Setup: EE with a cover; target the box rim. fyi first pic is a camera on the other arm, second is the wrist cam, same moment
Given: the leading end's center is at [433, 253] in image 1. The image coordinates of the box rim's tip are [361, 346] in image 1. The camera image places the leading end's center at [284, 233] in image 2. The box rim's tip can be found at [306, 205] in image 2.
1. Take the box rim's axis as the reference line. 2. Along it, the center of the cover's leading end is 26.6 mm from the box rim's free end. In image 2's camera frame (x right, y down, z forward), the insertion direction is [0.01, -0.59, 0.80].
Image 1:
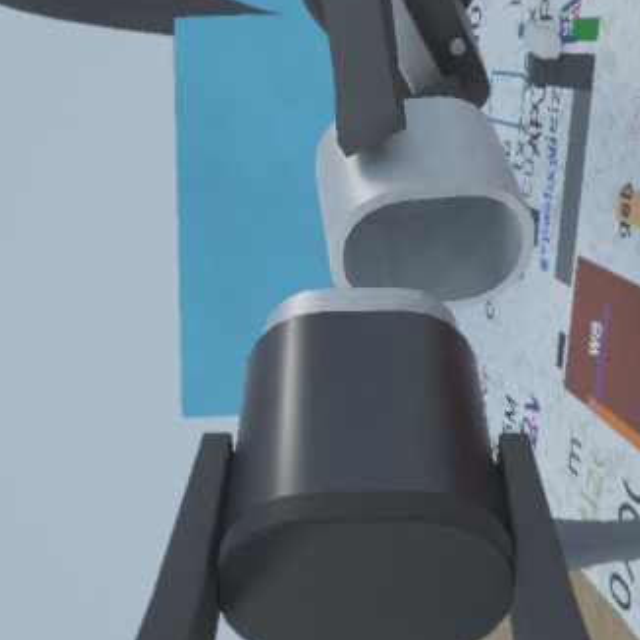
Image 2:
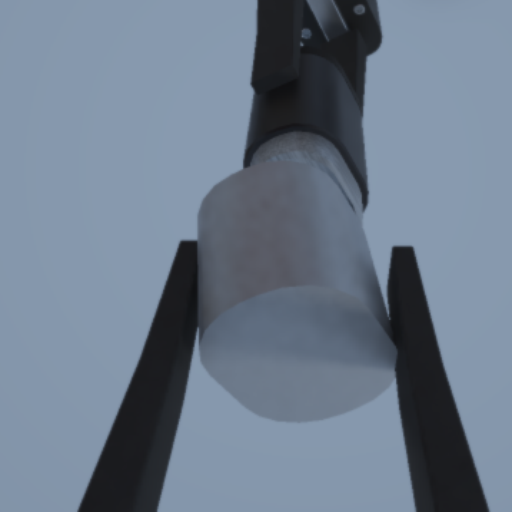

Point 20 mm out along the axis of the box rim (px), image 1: [360, 283]
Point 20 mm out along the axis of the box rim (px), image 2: [304, 259]
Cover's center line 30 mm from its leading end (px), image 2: [301, 347]
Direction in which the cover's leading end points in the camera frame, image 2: [-0.14, -0.63, 0.77]
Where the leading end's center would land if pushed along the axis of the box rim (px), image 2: [289, 161]
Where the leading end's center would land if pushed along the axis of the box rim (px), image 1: [444, 333]
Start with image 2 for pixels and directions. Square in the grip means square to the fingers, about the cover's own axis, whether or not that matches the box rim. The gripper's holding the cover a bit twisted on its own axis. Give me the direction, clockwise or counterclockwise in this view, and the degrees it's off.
Counterclockwise, 27°
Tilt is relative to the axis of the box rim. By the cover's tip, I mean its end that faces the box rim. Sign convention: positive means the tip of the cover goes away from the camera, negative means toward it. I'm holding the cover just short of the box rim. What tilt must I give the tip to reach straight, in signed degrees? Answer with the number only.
2
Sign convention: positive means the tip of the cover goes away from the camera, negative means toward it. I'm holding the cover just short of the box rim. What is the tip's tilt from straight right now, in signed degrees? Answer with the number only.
-2
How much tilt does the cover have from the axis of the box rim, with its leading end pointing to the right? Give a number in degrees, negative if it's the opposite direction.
-9
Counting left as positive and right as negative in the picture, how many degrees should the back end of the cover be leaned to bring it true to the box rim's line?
9°
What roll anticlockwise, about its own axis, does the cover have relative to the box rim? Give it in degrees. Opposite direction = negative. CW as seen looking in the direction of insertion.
-1
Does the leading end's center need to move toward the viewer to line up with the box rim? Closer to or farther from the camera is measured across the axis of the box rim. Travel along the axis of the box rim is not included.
No
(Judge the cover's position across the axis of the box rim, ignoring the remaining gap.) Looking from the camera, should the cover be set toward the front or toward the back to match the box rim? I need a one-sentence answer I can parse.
It should be set toward the back.
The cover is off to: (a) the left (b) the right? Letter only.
a
